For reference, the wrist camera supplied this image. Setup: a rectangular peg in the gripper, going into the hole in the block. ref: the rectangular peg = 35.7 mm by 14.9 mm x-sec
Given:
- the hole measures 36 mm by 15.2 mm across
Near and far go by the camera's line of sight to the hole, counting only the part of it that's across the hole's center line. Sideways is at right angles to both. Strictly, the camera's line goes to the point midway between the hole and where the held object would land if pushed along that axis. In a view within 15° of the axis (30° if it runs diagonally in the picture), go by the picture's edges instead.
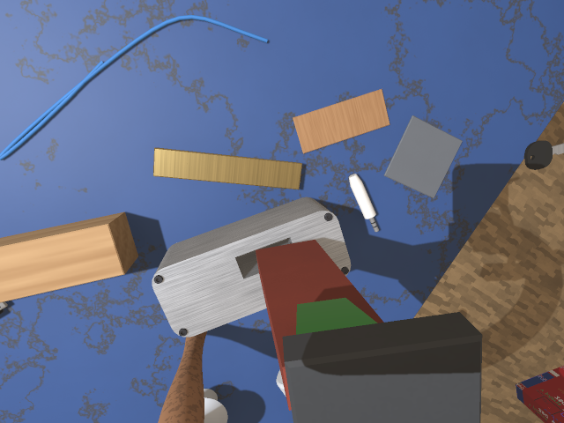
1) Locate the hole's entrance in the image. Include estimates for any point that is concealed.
[266, 258]
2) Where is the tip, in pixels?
[286, 255]
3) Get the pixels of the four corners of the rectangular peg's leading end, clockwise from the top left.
[257, 250], [312, 241], [315, 260], [260, 270]
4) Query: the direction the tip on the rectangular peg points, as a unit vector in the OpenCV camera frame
[-0.15, -0.21, 0.97]
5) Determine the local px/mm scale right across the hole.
1.6
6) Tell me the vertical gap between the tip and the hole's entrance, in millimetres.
10.2
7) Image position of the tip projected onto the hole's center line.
[268, 264]
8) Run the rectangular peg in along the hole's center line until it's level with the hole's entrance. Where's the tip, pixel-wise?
[284, 250]
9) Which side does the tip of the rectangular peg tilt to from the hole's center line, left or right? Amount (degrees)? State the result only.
0°
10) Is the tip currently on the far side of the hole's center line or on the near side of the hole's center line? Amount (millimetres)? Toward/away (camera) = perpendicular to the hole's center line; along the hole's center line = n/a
0.5 mm to the near side
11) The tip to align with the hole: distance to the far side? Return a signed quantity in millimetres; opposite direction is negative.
0.5
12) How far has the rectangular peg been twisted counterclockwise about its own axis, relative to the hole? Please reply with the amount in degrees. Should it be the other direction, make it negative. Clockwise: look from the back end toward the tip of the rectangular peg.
-11
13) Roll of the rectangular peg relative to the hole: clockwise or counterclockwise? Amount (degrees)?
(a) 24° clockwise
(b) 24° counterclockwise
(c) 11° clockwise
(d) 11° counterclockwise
c
